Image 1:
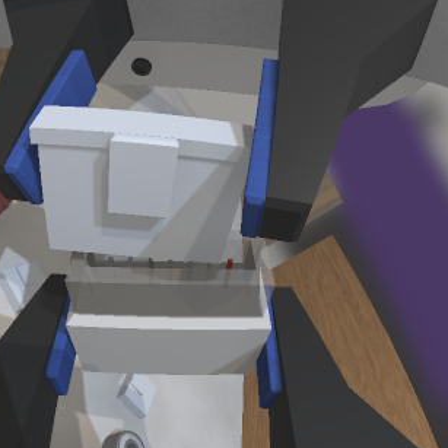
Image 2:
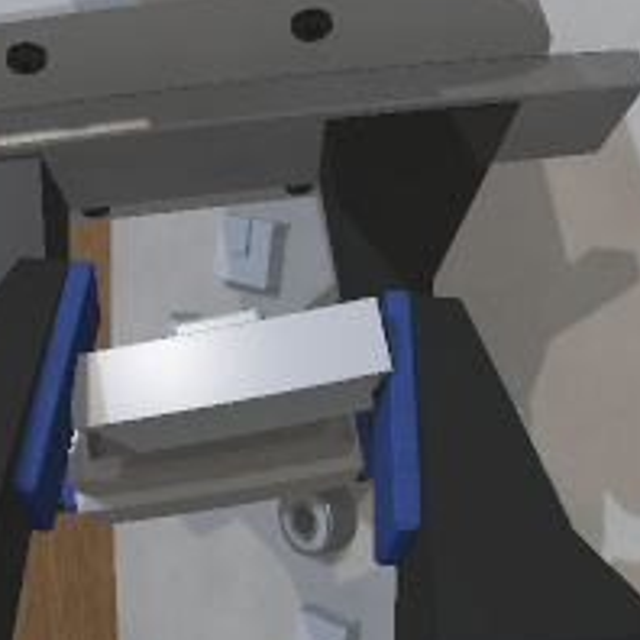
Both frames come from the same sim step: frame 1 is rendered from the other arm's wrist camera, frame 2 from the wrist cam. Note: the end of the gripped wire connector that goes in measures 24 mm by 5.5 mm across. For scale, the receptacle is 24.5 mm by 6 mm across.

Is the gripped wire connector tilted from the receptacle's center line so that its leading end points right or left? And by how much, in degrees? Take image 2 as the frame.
5 deg right
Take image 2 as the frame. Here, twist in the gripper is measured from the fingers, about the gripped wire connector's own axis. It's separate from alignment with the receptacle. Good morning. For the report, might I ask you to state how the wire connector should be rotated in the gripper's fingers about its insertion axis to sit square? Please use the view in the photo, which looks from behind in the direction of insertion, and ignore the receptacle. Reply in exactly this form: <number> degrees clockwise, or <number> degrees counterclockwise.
15 degrees clockwise
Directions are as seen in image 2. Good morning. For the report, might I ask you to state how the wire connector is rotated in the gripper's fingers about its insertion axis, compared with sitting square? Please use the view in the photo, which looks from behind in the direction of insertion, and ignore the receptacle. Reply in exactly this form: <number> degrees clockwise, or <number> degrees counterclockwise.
15 degrees counterclockwise
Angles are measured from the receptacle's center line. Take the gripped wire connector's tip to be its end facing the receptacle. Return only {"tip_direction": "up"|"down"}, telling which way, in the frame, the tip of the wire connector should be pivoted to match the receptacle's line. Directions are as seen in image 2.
{"tip_direction": "down"}
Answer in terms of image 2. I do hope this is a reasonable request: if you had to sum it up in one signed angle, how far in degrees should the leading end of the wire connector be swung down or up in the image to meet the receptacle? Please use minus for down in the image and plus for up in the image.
-3°
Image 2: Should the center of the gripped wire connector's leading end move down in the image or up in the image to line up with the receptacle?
down
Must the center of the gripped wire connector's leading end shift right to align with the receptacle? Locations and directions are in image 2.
no
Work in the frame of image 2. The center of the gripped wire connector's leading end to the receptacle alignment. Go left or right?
left
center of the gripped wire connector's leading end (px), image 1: [136, 244]
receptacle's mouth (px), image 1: [170, 252]
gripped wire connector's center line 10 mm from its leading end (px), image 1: [140, 187]
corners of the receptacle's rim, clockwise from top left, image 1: [90, 236], [250, 239], [256, 269], [84, 266]
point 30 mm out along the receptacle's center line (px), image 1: [178, 43]
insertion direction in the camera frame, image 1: [-0.03, 0.70, 0.72]
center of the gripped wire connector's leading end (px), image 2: [252, 405]
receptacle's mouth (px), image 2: [203, 414]
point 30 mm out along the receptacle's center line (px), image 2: [167, 322]
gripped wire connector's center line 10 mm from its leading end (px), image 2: [238, 386]
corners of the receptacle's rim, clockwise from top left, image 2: [82, 403], [316, 366], [327, 422], [89, 460]
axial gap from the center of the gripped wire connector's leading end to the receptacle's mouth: 1.4 mm
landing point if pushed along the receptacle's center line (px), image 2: [252, 408]
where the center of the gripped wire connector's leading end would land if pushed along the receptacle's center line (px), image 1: [136, 250]
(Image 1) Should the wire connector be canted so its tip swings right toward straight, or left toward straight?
Right
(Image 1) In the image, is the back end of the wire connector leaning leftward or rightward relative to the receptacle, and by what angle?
Rightward, 6°
